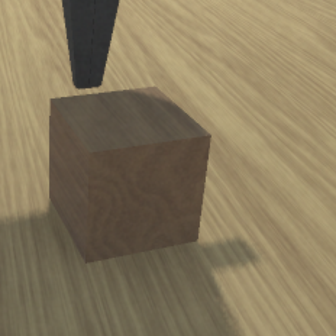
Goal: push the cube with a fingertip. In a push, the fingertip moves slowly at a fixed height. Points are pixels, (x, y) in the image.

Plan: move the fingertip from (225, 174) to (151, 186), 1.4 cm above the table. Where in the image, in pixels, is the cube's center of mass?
(122, 169)

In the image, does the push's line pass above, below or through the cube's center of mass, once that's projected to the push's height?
Through it

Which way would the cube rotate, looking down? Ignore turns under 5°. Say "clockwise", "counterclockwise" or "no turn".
no turn
